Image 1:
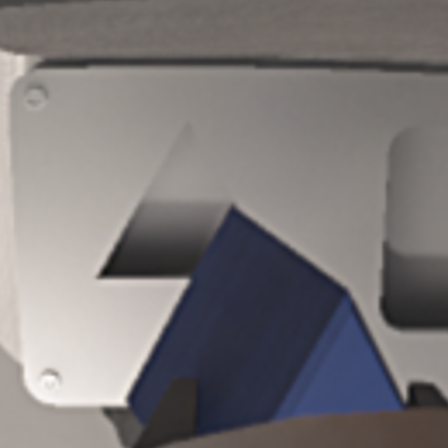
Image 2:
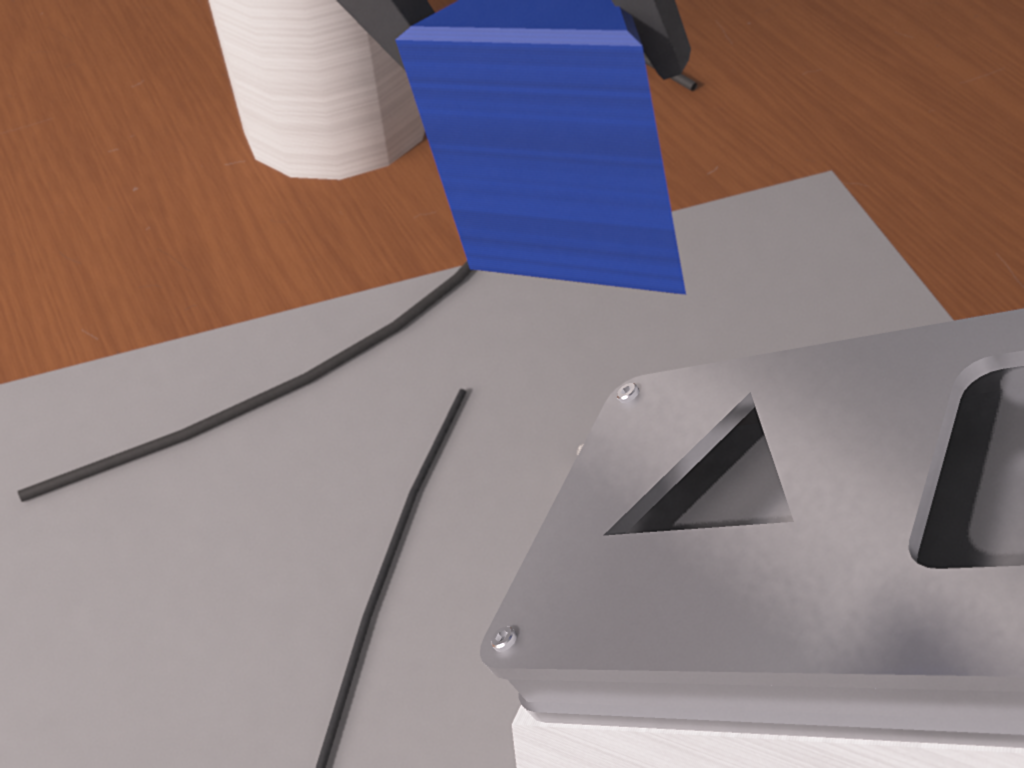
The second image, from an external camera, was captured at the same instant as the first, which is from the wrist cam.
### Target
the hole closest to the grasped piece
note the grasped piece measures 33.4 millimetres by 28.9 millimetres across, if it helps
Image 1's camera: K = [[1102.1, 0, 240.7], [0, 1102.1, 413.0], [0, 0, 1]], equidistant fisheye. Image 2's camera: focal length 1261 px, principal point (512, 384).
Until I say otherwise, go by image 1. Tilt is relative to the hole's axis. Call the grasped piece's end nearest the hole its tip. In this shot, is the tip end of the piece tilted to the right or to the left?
It's tilted to the left.
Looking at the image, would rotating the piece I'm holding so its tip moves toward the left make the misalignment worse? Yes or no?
Yes
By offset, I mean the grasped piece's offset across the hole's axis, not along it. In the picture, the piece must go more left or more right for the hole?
More left
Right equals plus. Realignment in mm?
-8.2 mm
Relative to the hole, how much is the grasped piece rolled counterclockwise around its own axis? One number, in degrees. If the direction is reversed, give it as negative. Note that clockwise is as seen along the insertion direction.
-1
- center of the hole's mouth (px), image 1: (187, 227)
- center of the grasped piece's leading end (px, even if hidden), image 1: (225, 323)
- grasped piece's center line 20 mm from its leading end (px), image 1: (277, 375)
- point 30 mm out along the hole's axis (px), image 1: (179, 278)
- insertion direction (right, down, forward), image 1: [0.00, -0.44, 0.90]
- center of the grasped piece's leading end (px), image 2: (600, 244)
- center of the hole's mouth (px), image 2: (713, 480)
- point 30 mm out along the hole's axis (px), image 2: (624, 351)
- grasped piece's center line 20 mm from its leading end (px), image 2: (574, 129)
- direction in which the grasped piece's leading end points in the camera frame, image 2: [0.23, 0.70, 0.67]
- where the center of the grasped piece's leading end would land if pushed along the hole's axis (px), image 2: (755, 477)
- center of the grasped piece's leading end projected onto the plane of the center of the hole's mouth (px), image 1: (229, 229)
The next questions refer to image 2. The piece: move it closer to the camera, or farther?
Farther
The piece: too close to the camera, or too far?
Too close
